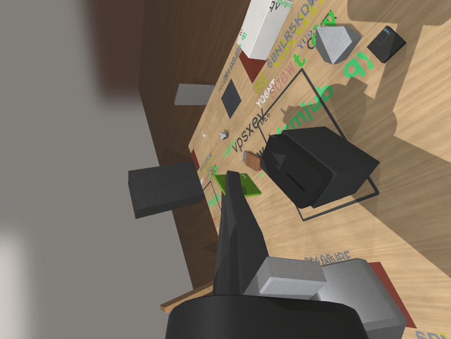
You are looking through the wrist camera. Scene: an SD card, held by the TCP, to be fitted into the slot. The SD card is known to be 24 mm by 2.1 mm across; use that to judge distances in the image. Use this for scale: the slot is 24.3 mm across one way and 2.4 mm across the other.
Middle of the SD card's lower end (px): (253, 183)
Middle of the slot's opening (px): (295, 181)
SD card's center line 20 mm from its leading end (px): (233, 185)
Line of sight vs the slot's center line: 44°
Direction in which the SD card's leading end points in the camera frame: [0.84, -0.03, 0.53]
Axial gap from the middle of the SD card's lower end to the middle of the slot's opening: 38.8 mm
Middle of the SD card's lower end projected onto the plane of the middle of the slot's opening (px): (287, 175)
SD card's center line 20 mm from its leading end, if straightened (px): (233, 188)

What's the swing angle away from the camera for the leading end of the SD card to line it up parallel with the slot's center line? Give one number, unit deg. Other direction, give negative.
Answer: -4

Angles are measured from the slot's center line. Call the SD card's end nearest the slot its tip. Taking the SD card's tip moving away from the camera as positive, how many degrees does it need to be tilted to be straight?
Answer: -4°

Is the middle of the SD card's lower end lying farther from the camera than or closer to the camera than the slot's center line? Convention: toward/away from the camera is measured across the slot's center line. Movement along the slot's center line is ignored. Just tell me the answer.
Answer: Farther

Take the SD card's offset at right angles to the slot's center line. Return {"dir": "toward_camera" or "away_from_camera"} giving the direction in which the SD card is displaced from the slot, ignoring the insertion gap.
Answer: {"dir": "away_from_camera"}

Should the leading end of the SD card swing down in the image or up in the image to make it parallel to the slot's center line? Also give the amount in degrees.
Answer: 6° up
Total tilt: 8°
